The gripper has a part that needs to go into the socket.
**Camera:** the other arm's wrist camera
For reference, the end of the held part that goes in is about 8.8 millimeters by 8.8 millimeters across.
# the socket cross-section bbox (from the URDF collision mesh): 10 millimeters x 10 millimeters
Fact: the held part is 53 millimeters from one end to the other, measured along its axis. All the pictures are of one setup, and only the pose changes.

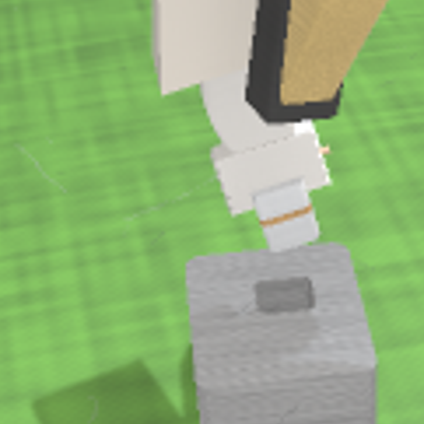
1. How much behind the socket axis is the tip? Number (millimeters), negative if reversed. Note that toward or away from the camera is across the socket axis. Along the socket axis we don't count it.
0.0
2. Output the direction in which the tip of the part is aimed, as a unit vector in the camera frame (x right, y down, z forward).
[0.23, 0.70, 0.67]

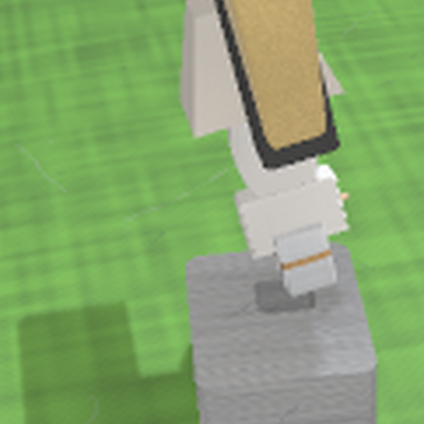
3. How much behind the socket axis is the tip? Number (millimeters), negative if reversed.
2.5
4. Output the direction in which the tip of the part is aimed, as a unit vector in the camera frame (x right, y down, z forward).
[0.21, 0.74, 0.64]

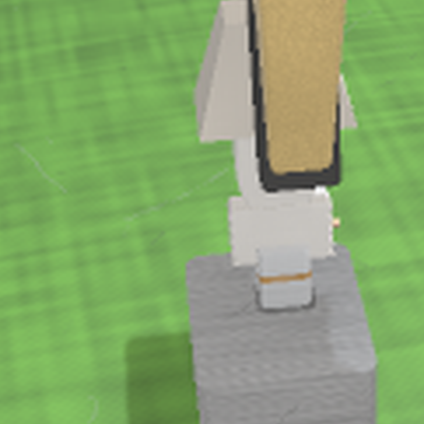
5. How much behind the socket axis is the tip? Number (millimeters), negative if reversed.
0.0
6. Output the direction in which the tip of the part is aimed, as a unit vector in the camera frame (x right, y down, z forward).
[0.02, 0.73, 0.68]

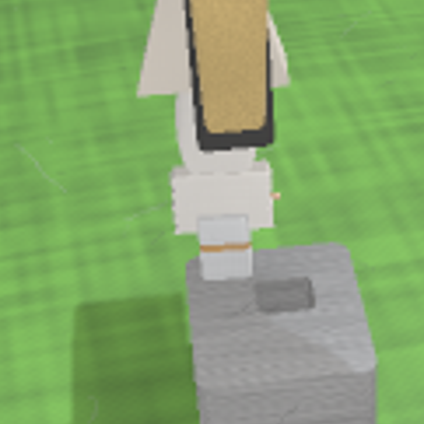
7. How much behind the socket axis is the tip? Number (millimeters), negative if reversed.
6.5
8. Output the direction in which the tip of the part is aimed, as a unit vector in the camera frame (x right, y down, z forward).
[0.03, 0.82, 0.57]
